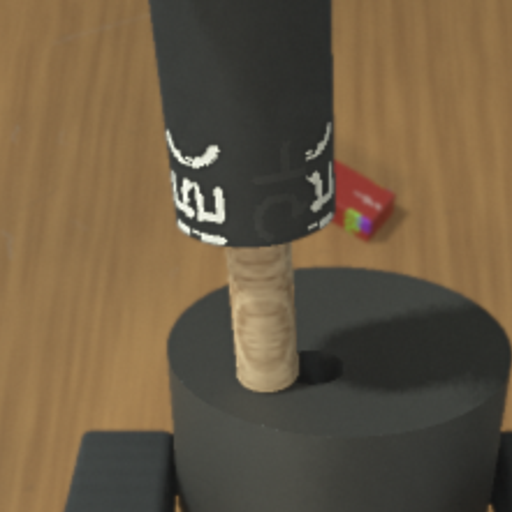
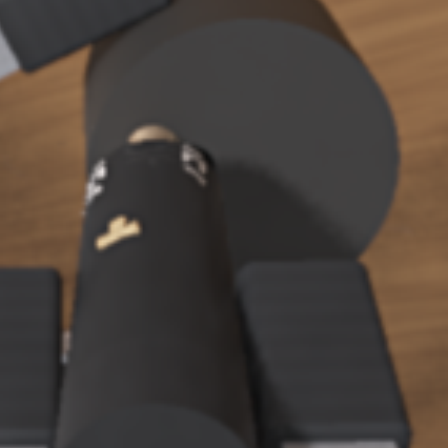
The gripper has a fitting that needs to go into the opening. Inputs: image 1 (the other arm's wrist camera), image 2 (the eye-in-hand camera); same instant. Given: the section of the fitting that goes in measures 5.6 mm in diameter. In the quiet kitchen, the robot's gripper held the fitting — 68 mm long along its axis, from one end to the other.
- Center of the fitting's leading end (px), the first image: (268, 375)
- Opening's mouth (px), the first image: (311, 367)
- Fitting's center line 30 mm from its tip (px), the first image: (242, 32)
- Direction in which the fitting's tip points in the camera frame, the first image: [0.05, 0.77, 0.63]
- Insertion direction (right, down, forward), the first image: [0.00, 0.80, 0.61]
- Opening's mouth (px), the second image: (187, 173)
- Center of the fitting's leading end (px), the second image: (153, 150)
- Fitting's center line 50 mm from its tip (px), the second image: (154, 365)
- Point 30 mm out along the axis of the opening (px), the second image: (214, 295)
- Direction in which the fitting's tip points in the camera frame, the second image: [0.07, -0.43, 0.90]
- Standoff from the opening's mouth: 0 mm
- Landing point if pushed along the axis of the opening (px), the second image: (153, 149)
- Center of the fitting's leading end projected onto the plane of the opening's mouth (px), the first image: (268, 378)
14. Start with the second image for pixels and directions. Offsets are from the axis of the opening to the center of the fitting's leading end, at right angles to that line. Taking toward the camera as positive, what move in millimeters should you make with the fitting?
-3 mm
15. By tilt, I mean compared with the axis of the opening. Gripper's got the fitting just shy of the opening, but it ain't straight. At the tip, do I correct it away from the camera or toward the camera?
Toward
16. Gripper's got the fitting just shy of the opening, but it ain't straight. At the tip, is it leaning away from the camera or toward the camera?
Away
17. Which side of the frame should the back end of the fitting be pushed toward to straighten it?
Right
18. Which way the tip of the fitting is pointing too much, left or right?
It points too much to the right.
